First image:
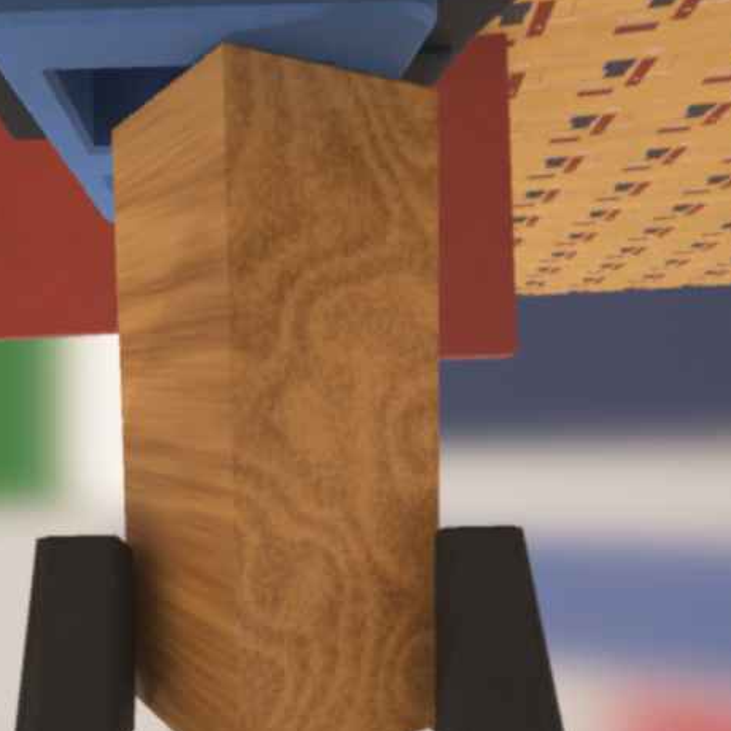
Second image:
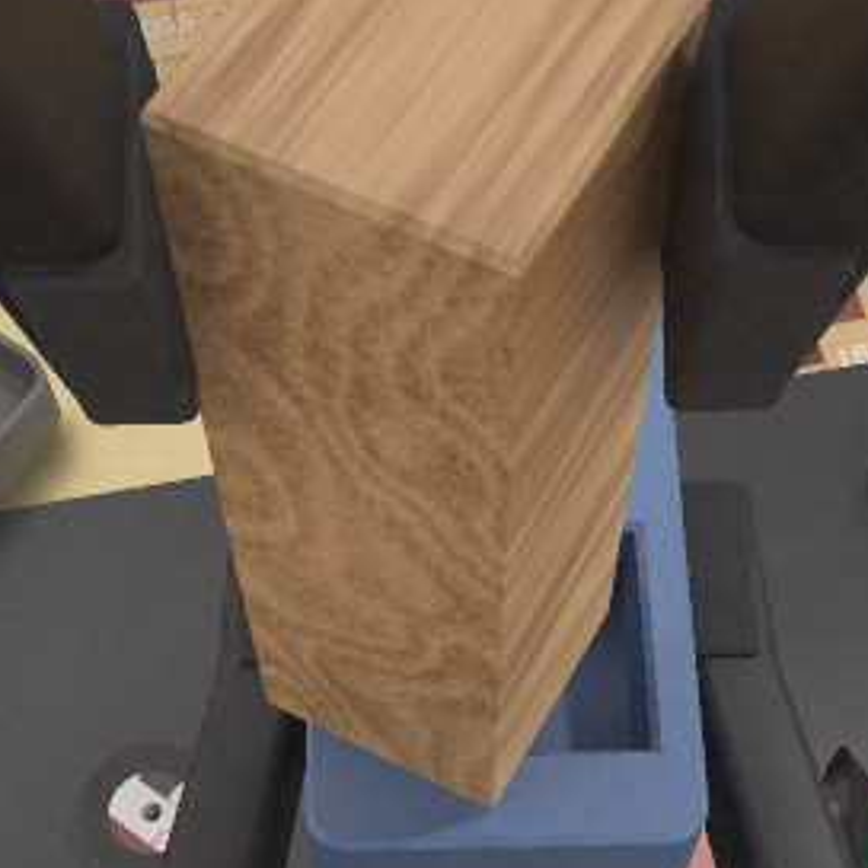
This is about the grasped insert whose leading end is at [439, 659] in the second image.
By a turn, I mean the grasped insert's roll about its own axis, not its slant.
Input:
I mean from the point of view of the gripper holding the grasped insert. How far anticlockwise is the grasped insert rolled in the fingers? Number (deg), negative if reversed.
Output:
-29
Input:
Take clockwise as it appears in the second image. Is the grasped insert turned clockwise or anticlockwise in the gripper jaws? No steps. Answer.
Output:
Clockwise
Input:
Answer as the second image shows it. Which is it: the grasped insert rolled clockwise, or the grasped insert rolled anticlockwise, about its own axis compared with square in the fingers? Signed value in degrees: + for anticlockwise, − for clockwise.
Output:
-29
